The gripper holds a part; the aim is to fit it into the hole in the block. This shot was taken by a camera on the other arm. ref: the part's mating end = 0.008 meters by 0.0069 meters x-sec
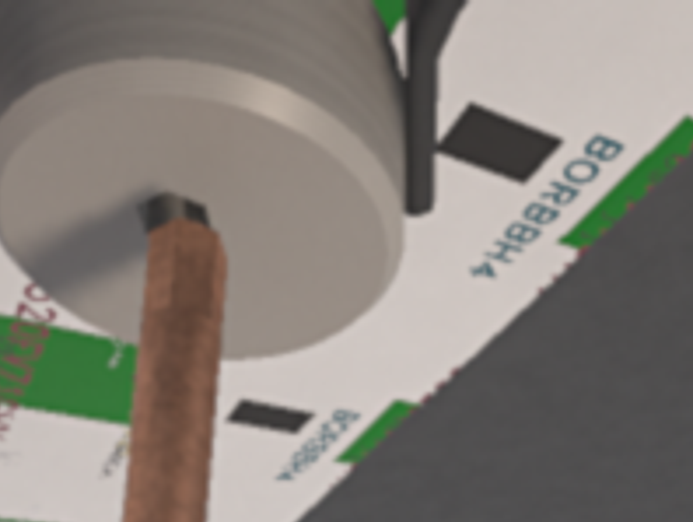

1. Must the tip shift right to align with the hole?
no
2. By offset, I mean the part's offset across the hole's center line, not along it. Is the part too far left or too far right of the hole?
right
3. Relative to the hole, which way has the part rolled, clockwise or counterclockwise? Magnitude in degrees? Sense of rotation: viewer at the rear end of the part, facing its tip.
counterclockwise, 5°
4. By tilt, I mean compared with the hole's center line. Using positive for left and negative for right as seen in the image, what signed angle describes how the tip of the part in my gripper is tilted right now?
-3°
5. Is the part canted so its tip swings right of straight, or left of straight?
Right
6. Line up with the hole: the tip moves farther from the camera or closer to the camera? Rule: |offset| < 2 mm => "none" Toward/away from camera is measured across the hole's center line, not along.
farther
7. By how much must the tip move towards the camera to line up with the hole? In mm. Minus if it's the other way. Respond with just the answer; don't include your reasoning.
-4
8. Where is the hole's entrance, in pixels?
[175, 219]
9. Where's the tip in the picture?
[190, 242]
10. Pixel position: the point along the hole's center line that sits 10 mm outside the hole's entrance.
[172, 309]
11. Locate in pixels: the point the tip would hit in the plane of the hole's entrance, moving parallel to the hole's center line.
[191, 197]
